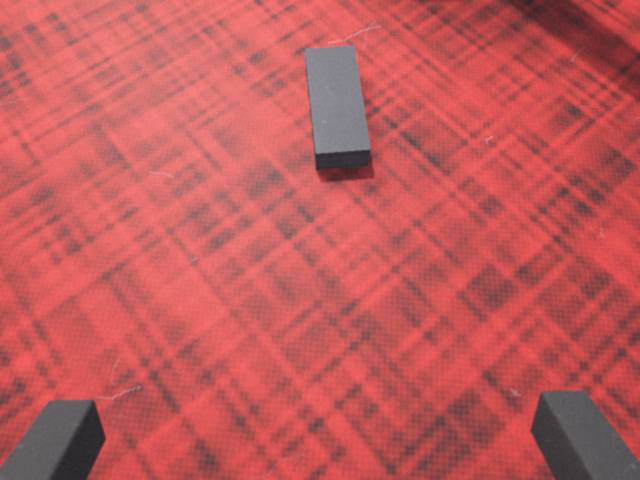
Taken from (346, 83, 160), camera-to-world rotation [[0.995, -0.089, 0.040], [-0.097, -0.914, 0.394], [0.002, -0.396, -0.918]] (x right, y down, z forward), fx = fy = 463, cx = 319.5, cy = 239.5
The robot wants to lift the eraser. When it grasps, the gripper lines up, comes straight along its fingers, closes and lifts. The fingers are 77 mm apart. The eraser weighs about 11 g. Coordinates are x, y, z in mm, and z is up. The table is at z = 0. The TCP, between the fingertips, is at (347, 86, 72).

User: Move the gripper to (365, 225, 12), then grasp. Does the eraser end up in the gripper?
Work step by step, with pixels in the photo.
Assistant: Open fingertips: (238, 66) and (423, 64)
Their height above the table: 12 mm
Way in: clear.
The fingers overlap it by 6 mm from their tips.
Width at the pads: 21 mm
Once gripped, the pads press on it about 5° from head-on.
Weight: about 11 g
Center of mass: (335, 105)
The pads can hold that.
Answer: Yes

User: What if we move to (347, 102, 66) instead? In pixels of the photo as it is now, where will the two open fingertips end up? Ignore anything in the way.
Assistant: (120, 338) and (500, 332)

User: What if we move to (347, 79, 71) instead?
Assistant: (101, 466) and (542, 457)

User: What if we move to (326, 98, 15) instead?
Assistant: (115, 393) and (373, 388)
